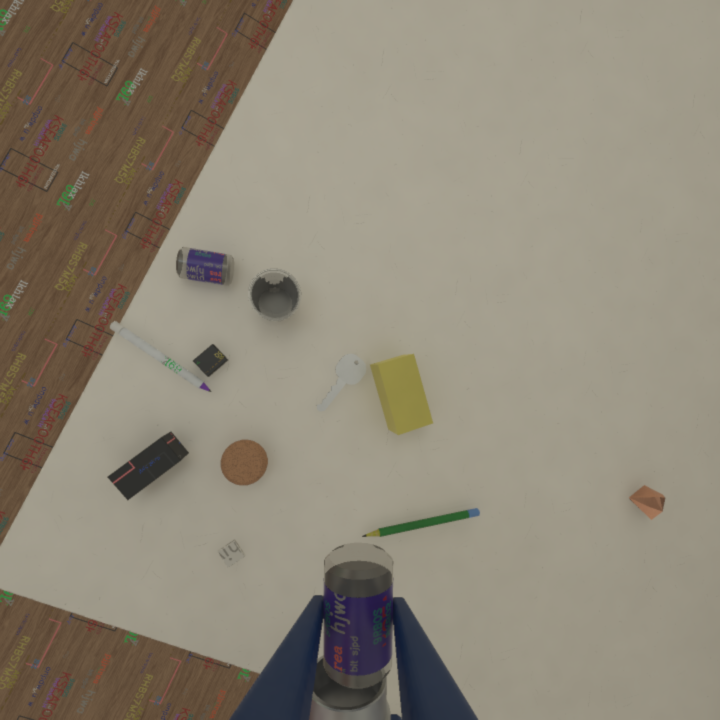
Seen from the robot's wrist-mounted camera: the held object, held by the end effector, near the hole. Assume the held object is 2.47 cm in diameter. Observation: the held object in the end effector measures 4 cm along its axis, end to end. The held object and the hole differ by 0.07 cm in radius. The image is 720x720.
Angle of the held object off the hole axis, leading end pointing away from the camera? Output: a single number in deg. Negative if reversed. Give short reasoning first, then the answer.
If it were straight, the held object would be seen about 53° from end-on
It's seen about 53° from end-on
Its rear end leans 53 - 53 = 0°
Final answer: 0
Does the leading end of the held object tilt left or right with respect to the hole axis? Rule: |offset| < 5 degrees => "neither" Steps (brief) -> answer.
Leading end at x=357, y=665
30 mm back along its center line: x=358, y=583
If it were straight, that would be at x=359, y=583
The difference has a component of 0.9 px left
At about 2.8 px/mm, that's 0.9 / 2.8 = 0.3 mm
Its rear end leans asin(0.3 / 30) = 1° that way, so its leading end points right
Final answer: neither
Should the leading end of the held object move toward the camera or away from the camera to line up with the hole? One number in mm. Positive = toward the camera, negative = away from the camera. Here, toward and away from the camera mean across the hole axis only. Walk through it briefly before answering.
Leading end at x=357, y=665, hole at x=346, y=676
Gap along the axis ≈ 4.2 mm
Pushed straight in, it lands at x=357, y=677
Its miss has a component of 0.5 px toward the camera
Scale that way ≈ 2.14 px/mm
Offset = 0.5 / 2.14 = 0.2 mm
Final answer: -0.2
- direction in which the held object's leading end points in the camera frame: [-0.01, 1.00, 0.02]
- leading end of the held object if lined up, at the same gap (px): x=346, y=665
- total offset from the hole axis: 4.0 mm
